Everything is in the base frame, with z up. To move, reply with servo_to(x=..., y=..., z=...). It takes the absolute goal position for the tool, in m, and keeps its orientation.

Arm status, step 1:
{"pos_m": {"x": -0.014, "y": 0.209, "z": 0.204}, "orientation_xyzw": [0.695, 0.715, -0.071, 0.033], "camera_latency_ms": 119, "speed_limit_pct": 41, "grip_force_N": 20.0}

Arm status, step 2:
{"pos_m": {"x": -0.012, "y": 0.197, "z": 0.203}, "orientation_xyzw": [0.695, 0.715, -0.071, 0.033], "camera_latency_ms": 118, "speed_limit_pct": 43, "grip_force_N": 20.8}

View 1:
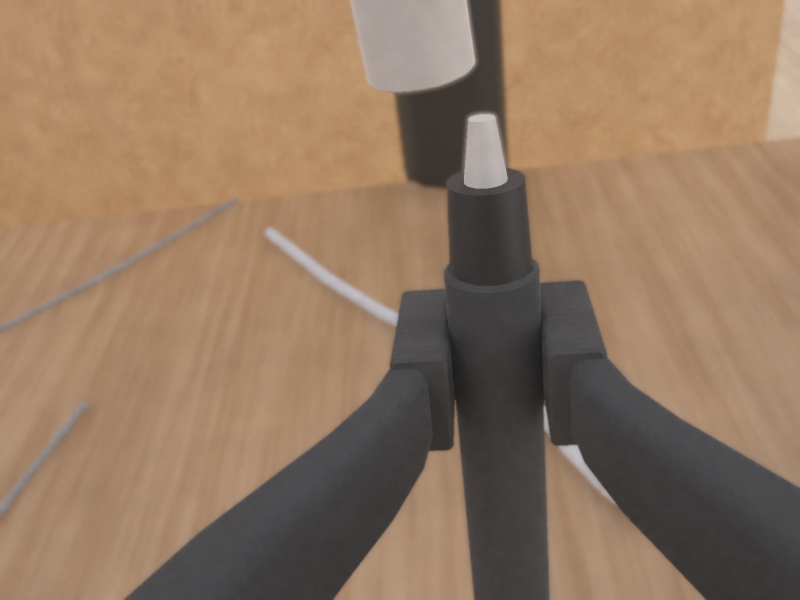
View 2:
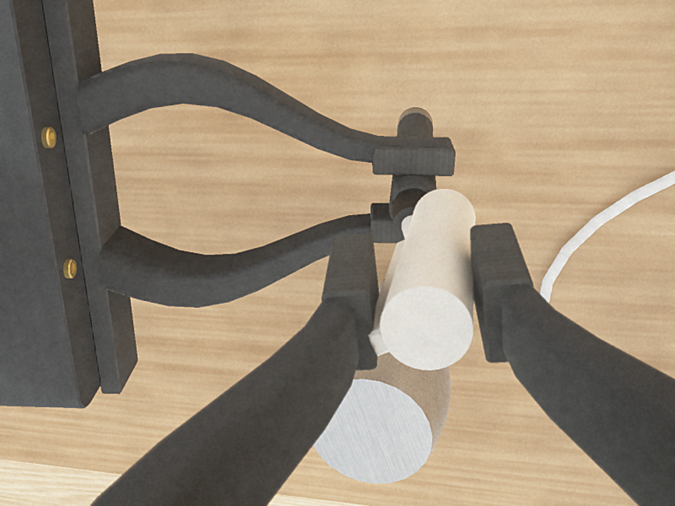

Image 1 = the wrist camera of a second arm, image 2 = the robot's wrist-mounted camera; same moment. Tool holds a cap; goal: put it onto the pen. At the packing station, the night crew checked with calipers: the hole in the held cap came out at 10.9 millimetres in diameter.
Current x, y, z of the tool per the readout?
{"x": -0.012, "y": 0.197, "z": 0.203}
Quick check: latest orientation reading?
[0.695, 0.715, -0.071, 0.033]
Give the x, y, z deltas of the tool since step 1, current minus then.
{"x": 0.002, "y": -0.012, "z": -0.001}
